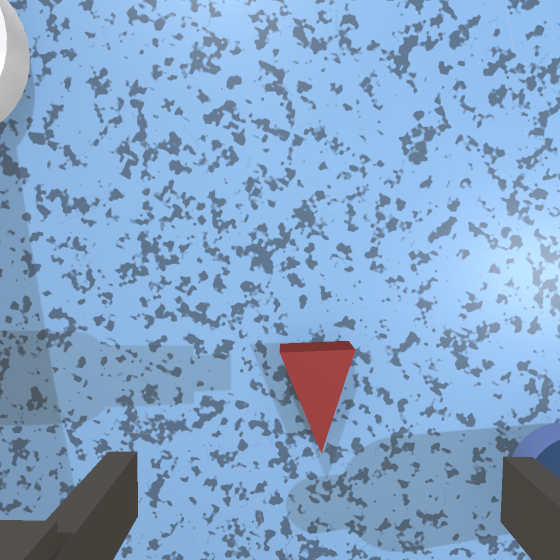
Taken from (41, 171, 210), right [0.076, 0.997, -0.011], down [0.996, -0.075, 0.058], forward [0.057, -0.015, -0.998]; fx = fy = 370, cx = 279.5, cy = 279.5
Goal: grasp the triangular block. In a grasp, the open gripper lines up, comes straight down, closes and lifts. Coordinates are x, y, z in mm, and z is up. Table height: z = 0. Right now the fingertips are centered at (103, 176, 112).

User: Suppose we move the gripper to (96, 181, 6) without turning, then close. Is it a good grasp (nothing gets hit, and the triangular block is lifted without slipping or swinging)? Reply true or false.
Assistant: true

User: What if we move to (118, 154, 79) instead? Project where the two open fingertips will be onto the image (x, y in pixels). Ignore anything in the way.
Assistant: (119, 472) and (389, 476)

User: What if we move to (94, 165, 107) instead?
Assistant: (105, 444) and (451, 449)

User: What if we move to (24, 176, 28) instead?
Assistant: (190, 224) and (393, 225)

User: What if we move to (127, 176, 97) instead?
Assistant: (164, 524) and (475, 529)
